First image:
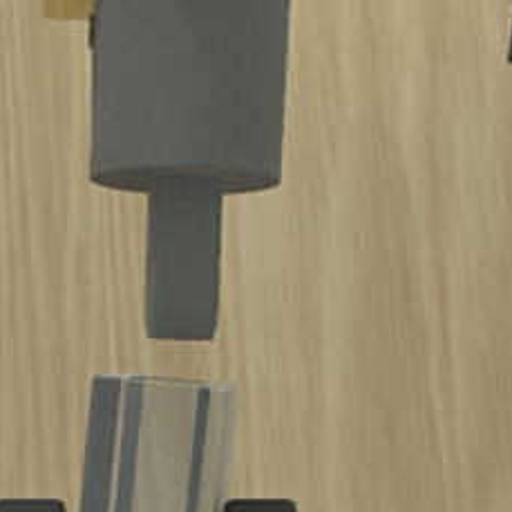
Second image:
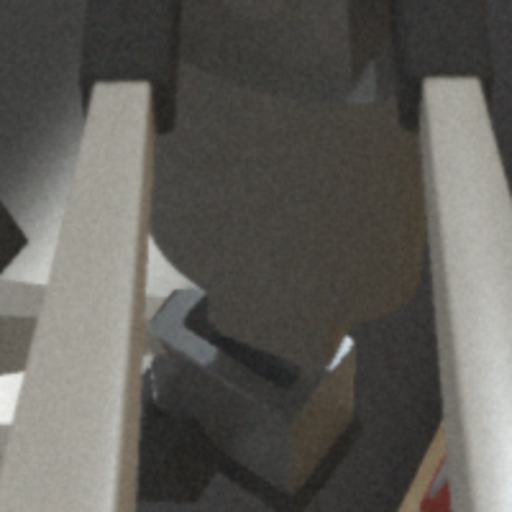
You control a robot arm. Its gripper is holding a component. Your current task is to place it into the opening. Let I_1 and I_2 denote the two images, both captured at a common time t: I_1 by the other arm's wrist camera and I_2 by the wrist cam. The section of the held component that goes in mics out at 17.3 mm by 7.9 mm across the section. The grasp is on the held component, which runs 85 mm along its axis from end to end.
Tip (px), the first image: (178,339)
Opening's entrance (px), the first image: (171,379)
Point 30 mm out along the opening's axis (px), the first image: (197,121)
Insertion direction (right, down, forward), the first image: [-0.10, 0.98, 0.16]
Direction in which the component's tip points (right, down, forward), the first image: [-0.03, 0.98, 0.17]
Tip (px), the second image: (279,332)
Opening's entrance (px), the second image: (249,334)
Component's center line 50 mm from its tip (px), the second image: (284,55)
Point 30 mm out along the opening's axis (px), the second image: (244,198)
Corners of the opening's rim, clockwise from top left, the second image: (216,280), (322,346), (285,392), (178,323)
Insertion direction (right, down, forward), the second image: [0.00, 0.70, 0.71]
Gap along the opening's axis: 4.9 mm
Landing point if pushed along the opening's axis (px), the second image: (279,352)
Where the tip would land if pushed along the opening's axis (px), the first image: (174,379)
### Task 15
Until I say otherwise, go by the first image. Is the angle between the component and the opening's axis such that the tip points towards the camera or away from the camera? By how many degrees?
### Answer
Away, 1°
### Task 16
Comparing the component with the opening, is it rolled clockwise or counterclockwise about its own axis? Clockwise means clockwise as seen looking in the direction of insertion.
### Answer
Counterclockwise
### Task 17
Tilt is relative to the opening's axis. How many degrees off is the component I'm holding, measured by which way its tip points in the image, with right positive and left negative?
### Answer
4°
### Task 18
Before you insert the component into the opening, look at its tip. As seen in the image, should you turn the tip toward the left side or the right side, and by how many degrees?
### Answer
The left side, 4 degrees
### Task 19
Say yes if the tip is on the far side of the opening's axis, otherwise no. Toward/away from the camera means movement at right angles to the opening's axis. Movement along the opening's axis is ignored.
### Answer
Yes
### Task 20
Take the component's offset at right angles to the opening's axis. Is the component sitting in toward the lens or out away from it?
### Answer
out
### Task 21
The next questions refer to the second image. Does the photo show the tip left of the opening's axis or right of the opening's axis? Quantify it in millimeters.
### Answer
Right, 3.9 mm
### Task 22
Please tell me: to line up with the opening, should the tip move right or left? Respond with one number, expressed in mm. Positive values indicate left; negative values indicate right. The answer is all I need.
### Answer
3.9
